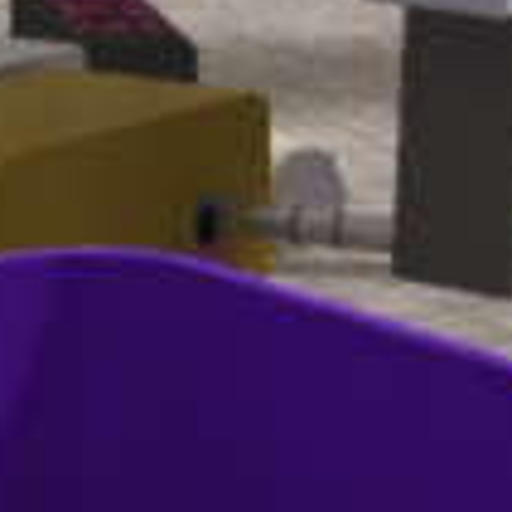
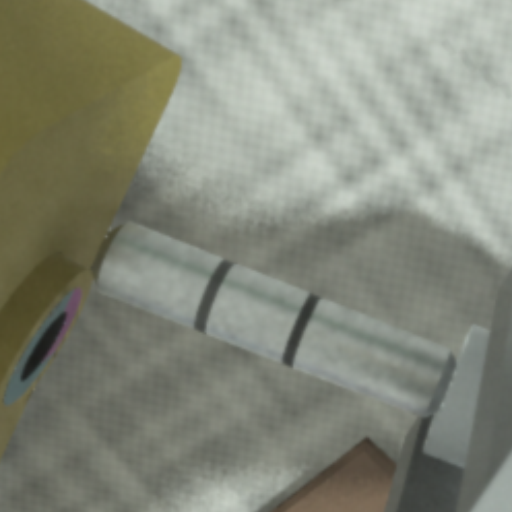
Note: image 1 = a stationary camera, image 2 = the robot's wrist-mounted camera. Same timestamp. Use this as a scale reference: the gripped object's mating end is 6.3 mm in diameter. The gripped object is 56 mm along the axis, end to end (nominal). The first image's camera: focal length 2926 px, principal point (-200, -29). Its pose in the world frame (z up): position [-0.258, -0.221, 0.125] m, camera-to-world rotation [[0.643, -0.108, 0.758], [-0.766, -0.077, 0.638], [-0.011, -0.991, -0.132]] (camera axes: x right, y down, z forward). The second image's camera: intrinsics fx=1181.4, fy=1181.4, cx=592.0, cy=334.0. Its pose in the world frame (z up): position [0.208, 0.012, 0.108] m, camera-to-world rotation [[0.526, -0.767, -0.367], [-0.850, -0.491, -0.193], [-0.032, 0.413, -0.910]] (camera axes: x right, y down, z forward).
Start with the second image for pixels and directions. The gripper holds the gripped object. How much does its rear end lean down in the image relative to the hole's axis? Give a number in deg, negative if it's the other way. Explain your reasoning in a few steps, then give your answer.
Leading end at (105, 253)
30 mm back along its center line: (447, 387)
If it were straight, that would be at (426, 427)
The difference has a component of 43.1 px up in the image
At about 11.69 px/mm, that's 43.1 / 11.69 = 3.7 mm
Its rear end leans asin(3.7 / 30) = 7° that way, so its leading end points down in the image
So: -7
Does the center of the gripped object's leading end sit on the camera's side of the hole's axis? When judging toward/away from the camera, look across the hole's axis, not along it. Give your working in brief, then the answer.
The second image: leading end at (105, 253), hole at (43, 346)
The first image: leading end at (246, 219), hole at (207, 226)
Let g be the gap along the axis, d the offset away from the second image's camera, and s the offset downward in the second image
s ≈ -9.1 mm
In the second image it looks 0.2 mm out along the axis: 0.98 g + 0.18 d + 0.01 s = 0.2
In the first image it looks -2.0 mm across the axis (down is positive): 0.95 d - 0.3 s = -2.0
Solving: g = 1.2 mm, d = -5.0 mm
So: yes
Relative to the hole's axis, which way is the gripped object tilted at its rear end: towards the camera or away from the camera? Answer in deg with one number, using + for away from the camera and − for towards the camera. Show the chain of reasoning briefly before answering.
If it were straight, the gripped object would be seen about 80° from end-on
It's seen about 75° from end-on
Its rear end leans 80 - 75 = 5° towards the camera, so its leading end points away from the camera
So: -5
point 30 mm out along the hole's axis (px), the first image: (369, 251)
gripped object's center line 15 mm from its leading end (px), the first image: (331, 228)
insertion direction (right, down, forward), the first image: [-0.77, -0.08, 0.64]
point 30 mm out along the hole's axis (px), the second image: (358, 510)
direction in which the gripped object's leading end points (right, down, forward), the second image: [-0.92, -0.37, -0.13]
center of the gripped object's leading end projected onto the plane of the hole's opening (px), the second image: (92, 246)
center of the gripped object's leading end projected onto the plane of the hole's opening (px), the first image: (240, 219)
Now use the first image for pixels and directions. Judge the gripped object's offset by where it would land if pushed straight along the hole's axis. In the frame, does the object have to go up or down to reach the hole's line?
It has to go down in the frame.
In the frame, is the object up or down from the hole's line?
It's up from the line in the frame.
